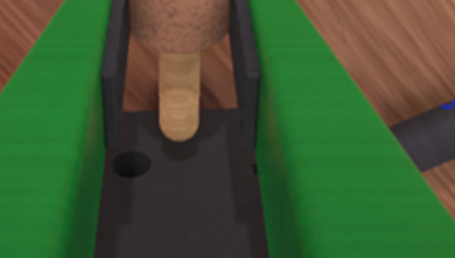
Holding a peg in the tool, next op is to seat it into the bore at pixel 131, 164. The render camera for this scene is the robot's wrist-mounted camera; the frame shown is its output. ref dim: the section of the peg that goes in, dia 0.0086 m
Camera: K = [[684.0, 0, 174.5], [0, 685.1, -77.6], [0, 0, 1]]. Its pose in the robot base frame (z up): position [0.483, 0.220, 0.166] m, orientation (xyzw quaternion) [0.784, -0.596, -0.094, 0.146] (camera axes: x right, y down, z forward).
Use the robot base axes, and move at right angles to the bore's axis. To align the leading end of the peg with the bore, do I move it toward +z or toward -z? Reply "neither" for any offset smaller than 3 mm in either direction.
neither
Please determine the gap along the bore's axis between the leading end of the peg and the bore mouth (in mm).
8 mm
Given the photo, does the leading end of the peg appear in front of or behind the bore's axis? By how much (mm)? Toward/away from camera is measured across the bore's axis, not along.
in front, 1 mm
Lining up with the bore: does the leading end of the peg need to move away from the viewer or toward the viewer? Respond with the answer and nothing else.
away
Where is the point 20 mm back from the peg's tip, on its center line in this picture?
(179, 61)
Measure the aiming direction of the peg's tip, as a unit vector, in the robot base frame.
[-0.96, -0.27, -0.09]
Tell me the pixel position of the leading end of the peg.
(179, 135)
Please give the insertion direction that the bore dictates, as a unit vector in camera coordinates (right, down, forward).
[0.02, 0.94, 0.34]
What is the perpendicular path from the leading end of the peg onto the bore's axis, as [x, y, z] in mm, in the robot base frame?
[-3.2, 10.5, -1.2]
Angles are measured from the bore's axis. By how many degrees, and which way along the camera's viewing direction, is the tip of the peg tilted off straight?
5° away from the camera
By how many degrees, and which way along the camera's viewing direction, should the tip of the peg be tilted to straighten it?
5° toward the camera
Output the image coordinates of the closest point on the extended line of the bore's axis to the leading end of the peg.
(129, 133)
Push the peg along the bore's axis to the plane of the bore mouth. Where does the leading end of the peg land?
(179, 166)
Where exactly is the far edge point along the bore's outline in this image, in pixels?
(131, 151)
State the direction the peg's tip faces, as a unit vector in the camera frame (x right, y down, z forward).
[0.00, 0.91, 0.42]
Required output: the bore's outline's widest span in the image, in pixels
40 px
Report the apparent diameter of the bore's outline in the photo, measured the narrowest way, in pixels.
26 px
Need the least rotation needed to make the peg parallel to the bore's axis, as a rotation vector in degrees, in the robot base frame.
[-2, 5, 1]
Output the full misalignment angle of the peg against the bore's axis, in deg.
5°
